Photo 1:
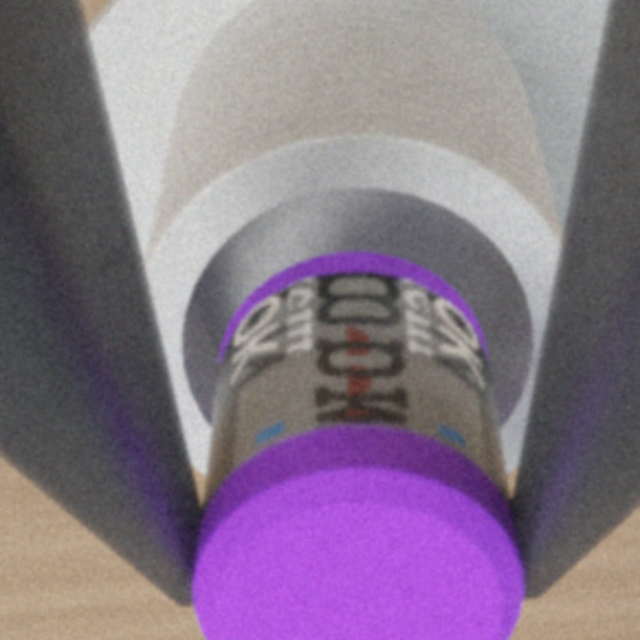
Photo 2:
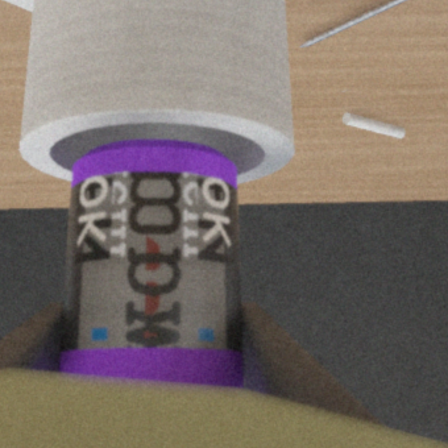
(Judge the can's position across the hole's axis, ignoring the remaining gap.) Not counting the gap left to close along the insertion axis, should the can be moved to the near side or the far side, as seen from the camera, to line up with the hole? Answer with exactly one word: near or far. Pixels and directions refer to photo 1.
near
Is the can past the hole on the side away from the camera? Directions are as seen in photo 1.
Yes
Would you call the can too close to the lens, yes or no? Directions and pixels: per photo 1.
No
